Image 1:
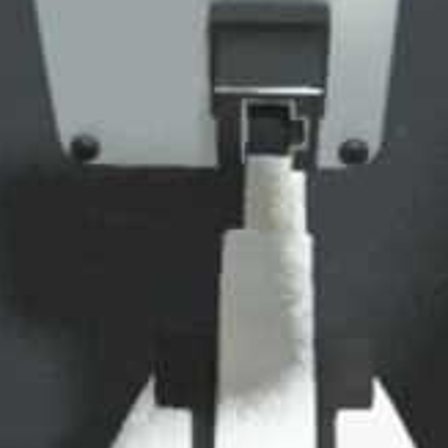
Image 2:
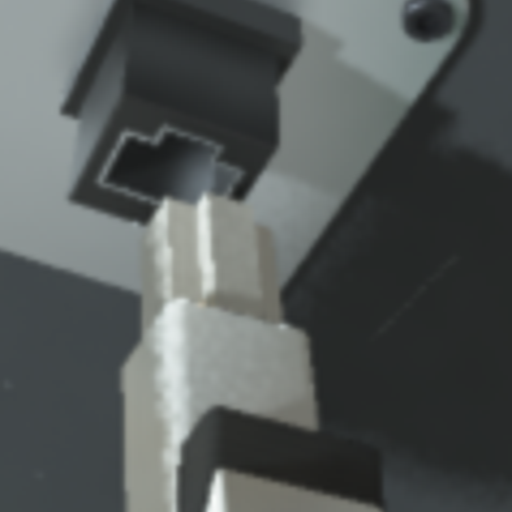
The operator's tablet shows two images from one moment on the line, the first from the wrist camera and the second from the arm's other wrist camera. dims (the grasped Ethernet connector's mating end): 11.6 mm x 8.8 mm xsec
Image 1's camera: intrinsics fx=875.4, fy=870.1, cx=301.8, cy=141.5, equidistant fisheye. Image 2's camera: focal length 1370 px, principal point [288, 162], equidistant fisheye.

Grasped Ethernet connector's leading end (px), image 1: [267, 179]
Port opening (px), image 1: [267, 132]
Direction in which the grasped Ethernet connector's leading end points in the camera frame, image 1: [-0.01, -0.73, 0.68]
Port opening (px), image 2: [169, 176]
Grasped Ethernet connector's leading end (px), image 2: [205, 232]
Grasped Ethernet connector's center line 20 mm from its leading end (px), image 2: [217, 392]
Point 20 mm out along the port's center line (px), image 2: [158, 321]
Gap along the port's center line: 0.0064 m
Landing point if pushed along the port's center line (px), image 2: [207, 189]
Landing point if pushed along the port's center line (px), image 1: [267, 152]
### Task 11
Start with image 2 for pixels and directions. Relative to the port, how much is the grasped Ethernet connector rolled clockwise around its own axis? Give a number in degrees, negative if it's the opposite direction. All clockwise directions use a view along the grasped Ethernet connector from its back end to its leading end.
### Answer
2
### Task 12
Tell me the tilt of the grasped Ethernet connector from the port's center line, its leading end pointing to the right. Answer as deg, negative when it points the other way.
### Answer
-5
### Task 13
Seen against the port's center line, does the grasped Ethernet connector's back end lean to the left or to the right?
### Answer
Right
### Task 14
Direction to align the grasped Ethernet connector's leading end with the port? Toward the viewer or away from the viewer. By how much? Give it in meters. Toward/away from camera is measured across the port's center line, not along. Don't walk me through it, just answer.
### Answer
Toward, 0.0014 m
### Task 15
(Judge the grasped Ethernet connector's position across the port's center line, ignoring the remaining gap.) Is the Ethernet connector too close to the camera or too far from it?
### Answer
Too far
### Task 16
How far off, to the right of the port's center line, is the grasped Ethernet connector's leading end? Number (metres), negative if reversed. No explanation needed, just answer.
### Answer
0.0040
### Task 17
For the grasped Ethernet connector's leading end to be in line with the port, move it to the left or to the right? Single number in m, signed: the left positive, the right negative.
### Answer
0.0040
